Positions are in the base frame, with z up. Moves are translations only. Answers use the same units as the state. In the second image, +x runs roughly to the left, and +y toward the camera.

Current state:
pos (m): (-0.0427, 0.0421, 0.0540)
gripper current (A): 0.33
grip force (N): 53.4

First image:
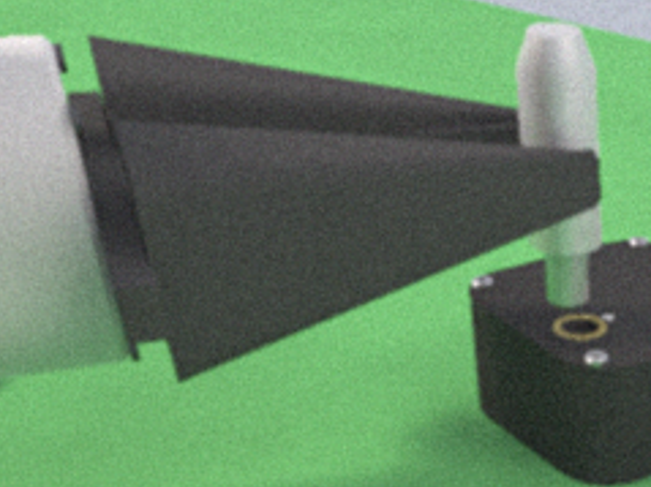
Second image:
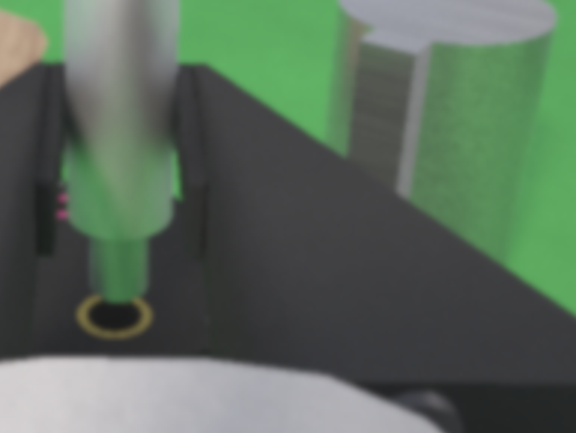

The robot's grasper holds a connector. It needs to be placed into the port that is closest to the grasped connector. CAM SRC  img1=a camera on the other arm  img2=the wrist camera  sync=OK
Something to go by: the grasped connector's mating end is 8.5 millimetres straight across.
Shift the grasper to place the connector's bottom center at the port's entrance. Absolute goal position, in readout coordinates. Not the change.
(-0.0425, 0.0394, 0.0477)
